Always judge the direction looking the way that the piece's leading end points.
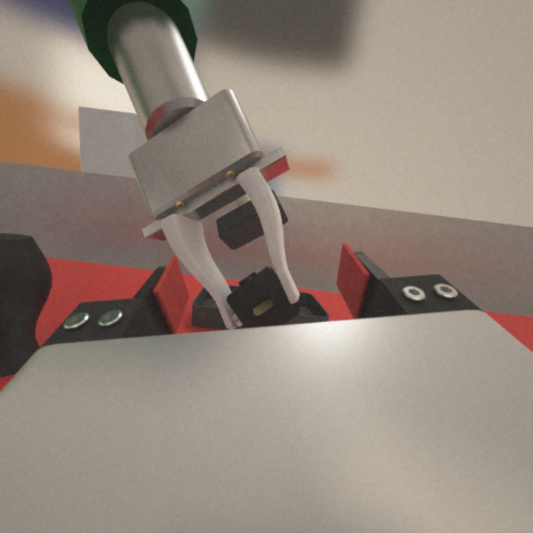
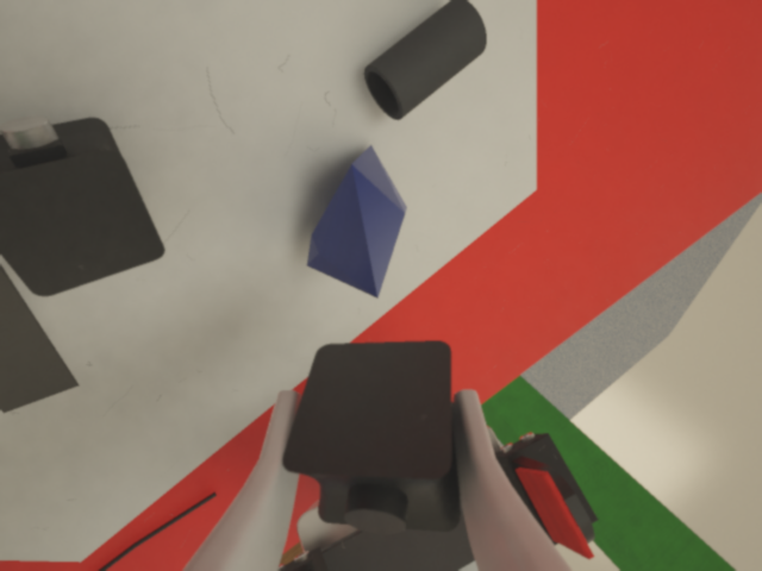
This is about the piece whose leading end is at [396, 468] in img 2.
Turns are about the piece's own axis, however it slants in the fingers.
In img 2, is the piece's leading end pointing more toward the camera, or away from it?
Away
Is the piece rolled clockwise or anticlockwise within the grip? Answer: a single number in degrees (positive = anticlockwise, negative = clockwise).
-8
